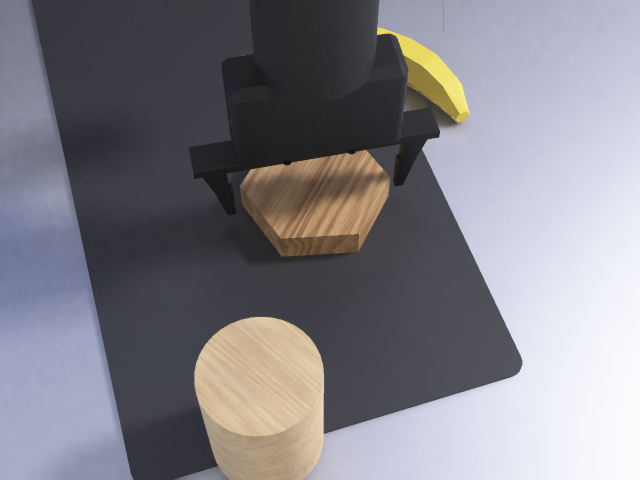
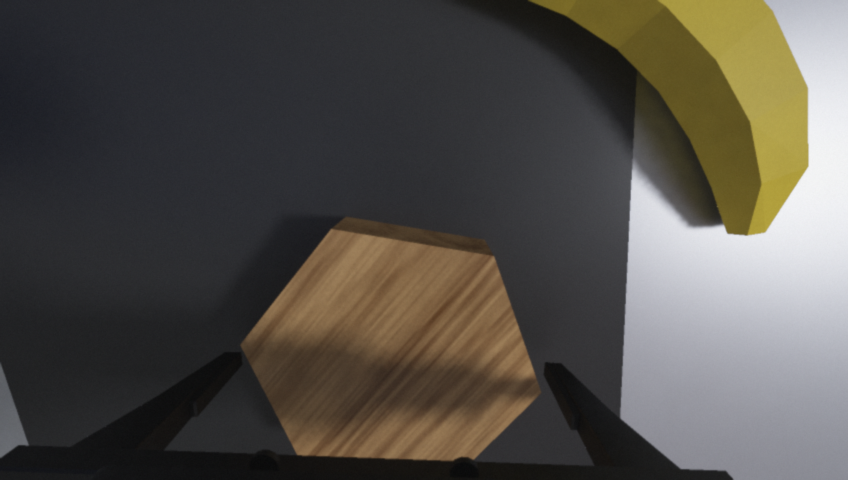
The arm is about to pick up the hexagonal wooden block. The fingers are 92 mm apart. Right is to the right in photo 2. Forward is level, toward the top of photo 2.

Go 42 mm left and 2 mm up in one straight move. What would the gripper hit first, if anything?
The hexagonal wooden block
